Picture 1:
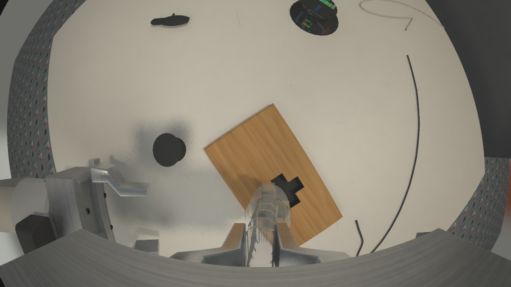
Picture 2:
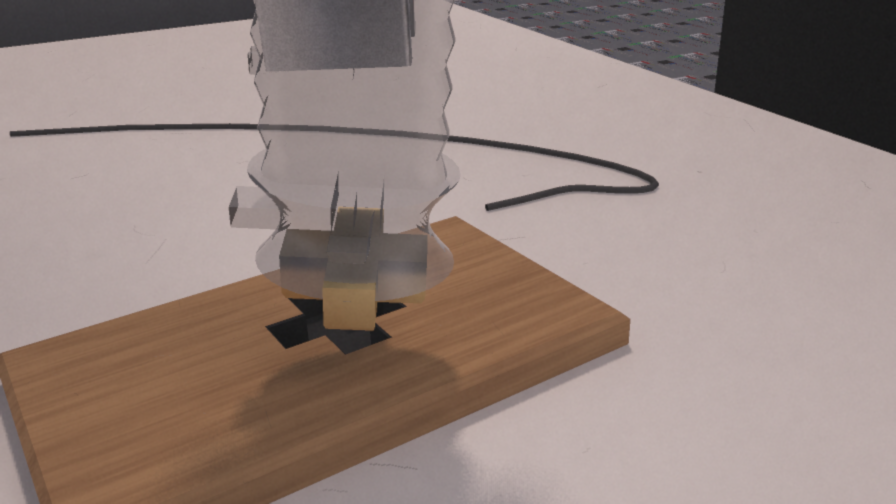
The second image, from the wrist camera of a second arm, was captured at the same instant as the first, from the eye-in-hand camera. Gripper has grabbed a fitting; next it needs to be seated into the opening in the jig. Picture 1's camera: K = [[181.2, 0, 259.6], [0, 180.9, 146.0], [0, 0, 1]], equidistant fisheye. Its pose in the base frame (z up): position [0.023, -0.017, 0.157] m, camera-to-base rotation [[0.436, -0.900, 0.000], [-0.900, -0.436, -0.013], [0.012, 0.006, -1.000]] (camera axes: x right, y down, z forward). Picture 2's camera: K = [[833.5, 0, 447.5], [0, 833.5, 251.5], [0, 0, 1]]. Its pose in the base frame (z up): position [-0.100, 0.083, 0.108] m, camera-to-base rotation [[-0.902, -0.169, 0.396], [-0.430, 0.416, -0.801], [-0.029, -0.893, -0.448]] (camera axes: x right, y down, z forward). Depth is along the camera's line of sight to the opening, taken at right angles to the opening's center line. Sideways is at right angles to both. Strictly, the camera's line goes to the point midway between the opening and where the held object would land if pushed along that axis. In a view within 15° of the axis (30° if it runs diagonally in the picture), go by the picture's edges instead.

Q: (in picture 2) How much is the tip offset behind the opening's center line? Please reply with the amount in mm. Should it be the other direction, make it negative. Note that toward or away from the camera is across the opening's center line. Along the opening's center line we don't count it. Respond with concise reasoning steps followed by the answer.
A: Picture 2: tip at (355, 286), opening at (337, 316)
Picture 1: tip at (270, 205), opening at (285, 191)
Let g be the gap along the axis, d the offset away from picture 2's camera, and s the offset to the right in picture 2
s ≈ 4.7 mm
In picture 2 it looks 5.6 mm out along the axis: 0.86 g + 0.51 d - 0.01 s = 5.6
In picture 1 it looks -16.0 mm across the axis (right is positive): 0.92 d - 0.38 s = -16.0
Solving: g = 15.7 mm, d = -15.4 mm
Answer: -15.4

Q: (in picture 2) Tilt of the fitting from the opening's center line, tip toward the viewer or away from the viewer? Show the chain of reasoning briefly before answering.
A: Tip at (355, 286)
30 mm back along its center line: (354, 159)
If it were straight, that would be at (343, 150)
The difference has a component of 8.1 px toward the viewer
At about 1.79 px/mm, that's 8.1 / 1.79 = 4.5 mm
Its back end leans asin(4.5 / 30) = 9° that way, so its tip points away from the viewer
Answer: away

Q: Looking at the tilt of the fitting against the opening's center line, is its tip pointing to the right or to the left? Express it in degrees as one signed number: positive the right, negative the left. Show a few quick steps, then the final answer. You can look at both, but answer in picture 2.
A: Tip at (355, 286)
30 mm back along its center line: (354, 159)
If it were straight, that would be at (343, 150)
The difference has a component of 10.0 px to the right
At about 5.3 px/mm, that's 10.0 / 5.3 = 1.9 mm
Its back end leans asin(1.9 / 30) = 4° that way, so its tip points to the left
Answer: -4

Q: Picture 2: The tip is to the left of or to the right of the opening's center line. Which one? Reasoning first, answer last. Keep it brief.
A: Tip at (355, 286), opening at (337, 316)
Gap along the axis ≈ 15.6 mm
Pushed straight in, it lands at (361, 350)
Its miss has a component of 21.0 px to the right
Scale that way ≈ 4.5 px/mm
Offset = 21.0 / 4.5 = 4.7 mm
Answer: right

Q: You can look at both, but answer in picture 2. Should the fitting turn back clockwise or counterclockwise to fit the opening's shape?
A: counterclockwise

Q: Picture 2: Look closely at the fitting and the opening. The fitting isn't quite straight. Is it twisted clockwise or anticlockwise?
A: clockwise
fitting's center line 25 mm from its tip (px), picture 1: (267, 221)
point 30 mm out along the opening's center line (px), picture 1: (292, 202)
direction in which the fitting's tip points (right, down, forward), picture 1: [0.13, -0.09, 0.99]
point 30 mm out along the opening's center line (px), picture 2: (324, 197)
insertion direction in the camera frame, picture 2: [0.03, 0.89, 0.45]
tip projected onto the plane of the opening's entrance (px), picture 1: (268, 199)
